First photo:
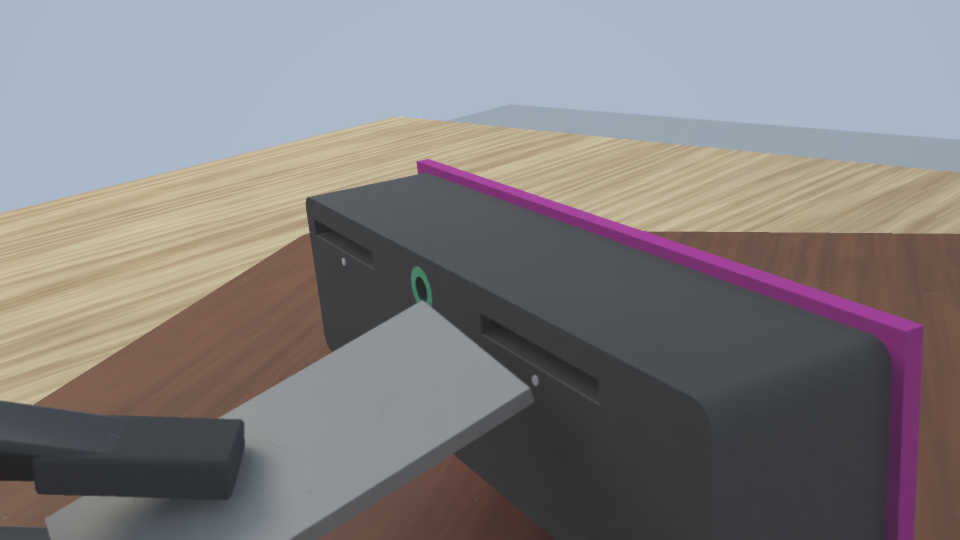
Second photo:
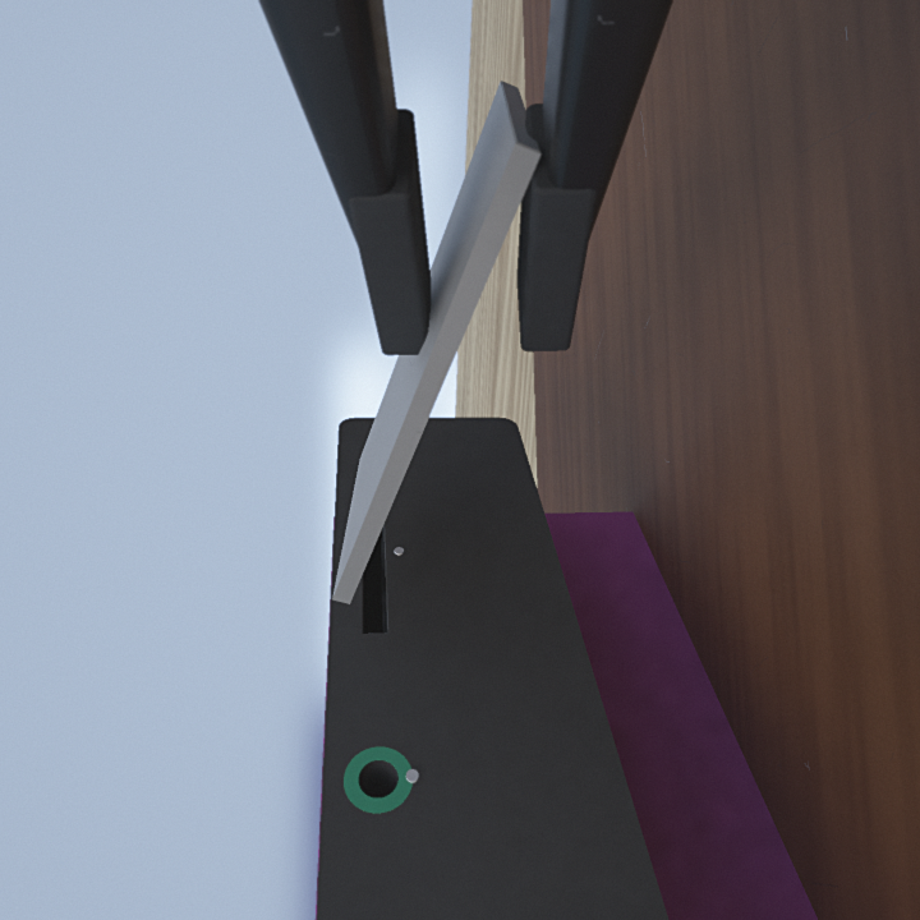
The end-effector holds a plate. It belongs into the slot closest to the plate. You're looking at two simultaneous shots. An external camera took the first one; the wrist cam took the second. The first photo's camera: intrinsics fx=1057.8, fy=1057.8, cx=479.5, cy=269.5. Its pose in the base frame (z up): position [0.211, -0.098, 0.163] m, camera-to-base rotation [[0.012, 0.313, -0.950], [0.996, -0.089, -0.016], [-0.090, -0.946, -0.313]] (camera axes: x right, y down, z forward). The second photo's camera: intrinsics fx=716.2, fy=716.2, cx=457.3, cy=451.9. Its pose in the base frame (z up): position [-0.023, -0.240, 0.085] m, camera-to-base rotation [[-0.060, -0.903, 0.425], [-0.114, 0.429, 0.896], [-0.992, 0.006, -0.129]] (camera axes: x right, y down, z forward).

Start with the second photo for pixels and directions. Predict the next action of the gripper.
Tilt the plate's back end 16° left, pivoting on its tip. Turn it 7° counterclockwise, as seen from its back end. Move the plate 3.8 mm right and 3.1 mm farther from the camera. Then slide it straight in.
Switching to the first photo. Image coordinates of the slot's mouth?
[534, 355]
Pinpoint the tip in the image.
[474, 346]
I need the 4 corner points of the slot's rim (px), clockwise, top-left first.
[480, 313], [597, 380], [598, 404], [482, 334]
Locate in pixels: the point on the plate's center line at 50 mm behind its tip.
[237, 489]
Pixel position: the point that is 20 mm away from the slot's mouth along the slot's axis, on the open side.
[441, 383]
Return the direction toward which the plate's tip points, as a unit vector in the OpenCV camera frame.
[0.83, -0.48, 0.30]
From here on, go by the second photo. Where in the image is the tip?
[355, 524]
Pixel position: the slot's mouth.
[374, 552]
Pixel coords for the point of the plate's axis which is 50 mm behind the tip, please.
[440, 307]
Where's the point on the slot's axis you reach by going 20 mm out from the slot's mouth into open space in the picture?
[374, 479]
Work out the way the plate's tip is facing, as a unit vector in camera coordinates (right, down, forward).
[-0.35, 0.75, 0.55]
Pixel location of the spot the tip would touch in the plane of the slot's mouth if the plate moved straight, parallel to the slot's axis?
[355, 563]
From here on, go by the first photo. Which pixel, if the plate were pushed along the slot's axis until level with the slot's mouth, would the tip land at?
[524, 332]
